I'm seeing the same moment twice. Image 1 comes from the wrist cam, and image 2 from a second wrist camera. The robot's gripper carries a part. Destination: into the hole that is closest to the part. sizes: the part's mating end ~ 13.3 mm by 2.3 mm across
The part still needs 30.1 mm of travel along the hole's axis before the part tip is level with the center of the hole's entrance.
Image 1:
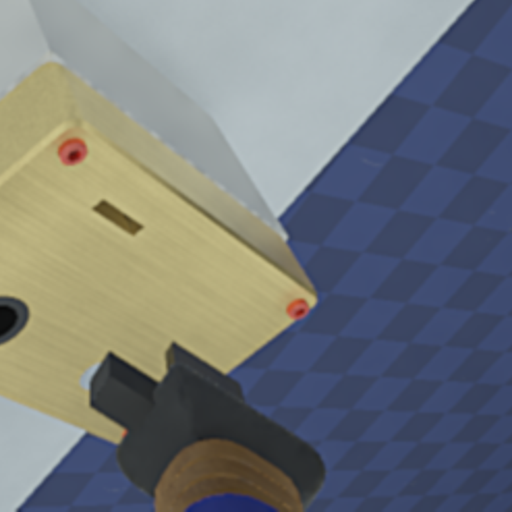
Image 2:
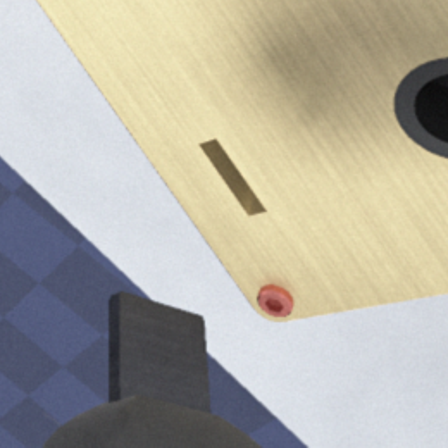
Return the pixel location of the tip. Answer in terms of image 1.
(202, 366)
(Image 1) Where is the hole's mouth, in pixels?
(118, 218)
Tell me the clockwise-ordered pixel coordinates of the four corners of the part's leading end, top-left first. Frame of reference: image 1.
(173, 340), (238, 382), (231, 392), (166, 351)
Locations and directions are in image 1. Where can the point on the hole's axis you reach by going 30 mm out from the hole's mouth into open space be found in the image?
(180, 367)
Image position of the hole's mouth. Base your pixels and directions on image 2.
(232, 177)
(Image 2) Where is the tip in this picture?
(157, 305)
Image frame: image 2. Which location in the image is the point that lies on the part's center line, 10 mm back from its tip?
(159, 390)
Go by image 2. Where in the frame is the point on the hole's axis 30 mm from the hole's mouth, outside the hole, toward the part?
(186, 324)
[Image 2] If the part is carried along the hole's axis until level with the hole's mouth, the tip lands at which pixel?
(208, 162)
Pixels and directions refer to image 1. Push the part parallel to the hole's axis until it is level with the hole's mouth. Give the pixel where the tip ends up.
(137, 218)
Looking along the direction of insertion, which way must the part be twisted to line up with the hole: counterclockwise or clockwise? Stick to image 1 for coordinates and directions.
clockwise
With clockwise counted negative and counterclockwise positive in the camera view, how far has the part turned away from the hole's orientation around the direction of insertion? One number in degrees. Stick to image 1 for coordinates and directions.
+15.7°
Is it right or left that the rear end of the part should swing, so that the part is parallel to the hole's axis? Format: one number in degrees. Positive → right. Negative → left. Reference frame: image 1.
9.5
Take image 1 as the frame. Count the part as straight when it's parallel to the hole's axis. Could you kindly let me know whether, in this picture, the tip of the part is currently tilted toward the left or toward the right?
The tip is tilted toward the right.
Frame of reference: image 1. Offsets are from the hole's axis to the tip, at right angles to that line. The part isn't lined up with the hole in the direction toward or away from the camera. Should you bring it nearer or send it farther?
Nearer
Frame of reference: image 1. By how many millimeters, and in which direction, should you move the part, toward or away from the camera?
2.6 mm toward the camera
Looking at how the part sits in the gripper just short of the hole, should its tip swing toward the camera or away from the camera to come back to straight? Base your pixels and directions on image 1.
Its tip should swing 29.1° toward the camera.
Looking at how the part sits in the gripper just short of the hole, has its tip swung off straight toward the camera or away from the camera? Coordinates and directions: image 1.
Its tip has swung 29.1° away from the camera.
